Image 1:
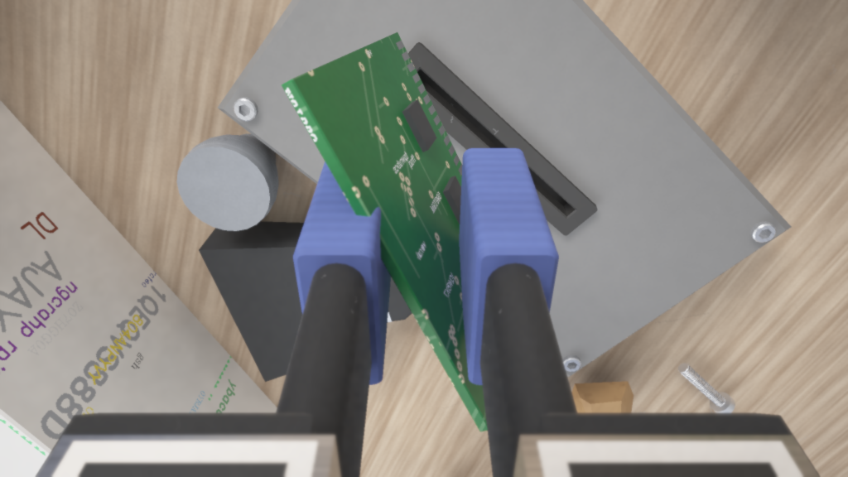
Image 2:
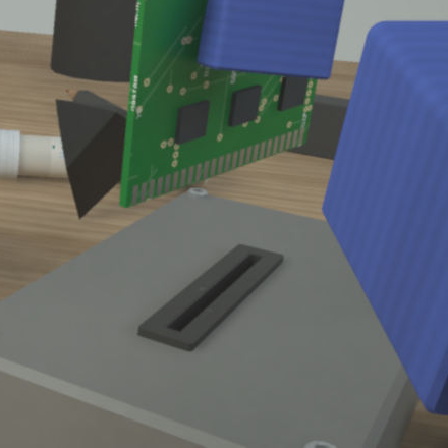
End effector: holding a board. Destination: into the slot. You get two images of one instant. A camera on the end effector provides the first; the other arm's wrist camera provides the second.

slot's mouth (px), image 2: (219, 287)
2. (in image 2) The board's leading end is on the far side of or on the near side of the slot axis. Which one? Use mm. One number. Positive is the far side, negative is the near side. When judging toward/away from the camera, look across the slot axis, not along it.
-12
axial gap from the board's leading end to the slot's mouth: 28 mm
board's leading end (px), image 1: (456, 162)
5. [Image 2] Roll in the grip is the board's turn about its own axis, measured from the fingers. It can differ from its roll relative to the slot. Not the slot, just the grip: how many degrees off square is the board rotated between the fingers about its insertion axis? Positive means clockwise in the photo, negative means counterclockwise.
-27°
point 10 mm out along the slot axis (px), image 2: (225, 242)
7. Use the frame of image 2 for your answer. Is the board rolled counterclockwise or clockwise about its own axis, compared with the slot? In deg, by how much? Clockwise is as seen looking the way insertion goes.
clockwise, 21°
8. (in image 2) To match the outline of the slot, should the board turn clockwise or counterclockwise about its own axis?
counterclockwise
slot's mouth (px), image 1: (498, 147)
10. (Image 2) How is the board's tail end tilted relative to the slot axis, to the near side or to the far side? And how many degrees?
near side, 10°
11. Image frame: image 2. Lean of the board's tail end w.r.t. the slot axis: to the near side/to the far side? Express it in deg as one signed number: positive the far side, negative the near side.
-10
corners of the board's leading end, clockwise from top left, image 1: (391, 39), (399, 34), (513, 269), (506, 272)
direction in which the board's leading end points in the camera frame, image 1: [0.22, -0.44, 0.87]
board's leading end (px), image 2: (219, 172)
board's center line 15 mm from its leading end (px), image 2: (229, 98)
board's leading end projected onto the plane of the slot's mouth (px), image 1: (458, 114)
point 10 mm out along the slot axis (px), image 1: (500, 165)
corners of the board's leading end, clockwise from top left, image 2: (121, 204), (297, 142), (303, 144), (127, 208)
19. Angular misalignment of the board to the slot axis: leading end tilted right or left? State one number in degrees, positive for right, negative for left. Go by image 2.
0
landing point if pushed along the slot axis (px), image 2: (200, 306)
